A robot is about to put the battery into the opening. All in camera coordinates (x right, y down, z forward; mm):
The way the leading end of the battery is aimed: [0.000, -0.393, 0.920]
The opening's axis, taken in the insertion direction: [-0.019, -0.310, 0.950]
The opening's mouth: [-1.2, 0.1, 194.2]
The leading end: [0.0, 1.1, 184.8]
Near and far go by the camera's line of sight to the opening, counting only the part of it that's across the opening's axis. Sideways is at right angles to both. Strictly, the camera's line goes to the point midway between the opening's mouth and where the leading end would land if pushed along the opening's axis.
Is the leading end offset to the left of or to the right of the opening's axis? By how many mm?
right, 1.1 mm
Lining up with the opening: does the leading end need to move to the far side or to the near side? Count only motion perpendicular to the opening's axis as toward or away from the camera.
far side
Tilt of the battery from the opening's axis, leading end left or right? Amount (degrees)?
right, 1°
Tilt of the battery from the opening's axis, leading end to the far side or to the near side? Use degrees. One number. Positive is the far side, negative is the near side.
-5
